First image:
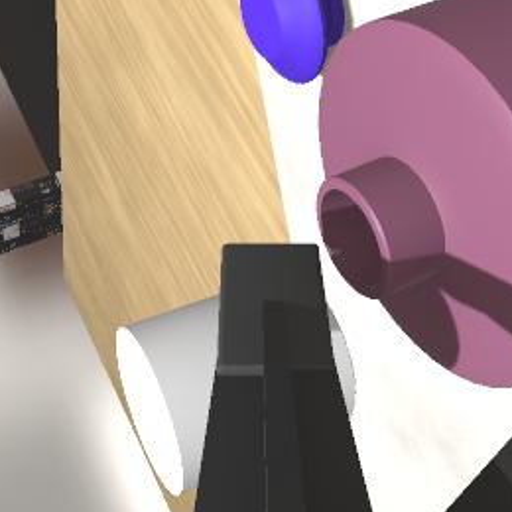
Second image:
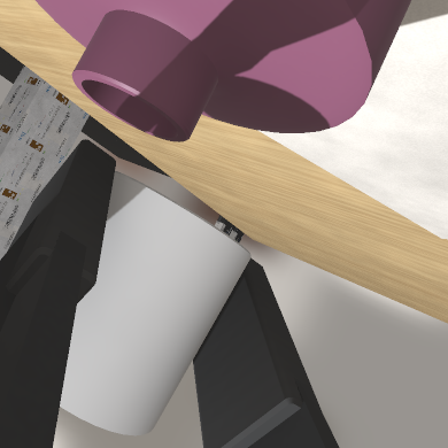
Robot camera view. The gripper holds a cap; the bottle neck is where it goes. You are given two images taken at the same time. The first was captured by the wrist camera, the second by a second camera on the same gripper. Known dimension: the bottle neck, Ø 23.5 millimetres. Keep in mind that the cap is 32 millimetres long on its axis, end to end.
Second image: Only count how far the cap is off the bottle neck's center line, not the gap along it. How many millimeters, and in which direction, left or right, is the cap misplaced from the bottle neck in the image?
16.2 mm, right
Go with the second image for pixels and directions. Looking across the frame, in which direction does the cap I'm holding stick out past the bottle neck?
To the right.
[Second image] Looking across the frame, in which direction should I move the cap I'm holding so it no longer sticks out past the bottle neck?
To the left.
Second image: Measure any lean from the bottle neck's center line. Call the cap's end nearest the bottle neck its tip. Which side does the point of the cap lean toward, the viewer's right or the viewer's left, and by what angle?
The viewer's right, 4°
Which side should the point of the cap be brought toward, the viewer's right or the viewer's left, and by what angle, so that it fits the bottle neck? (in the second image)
The viewer's left, 4°
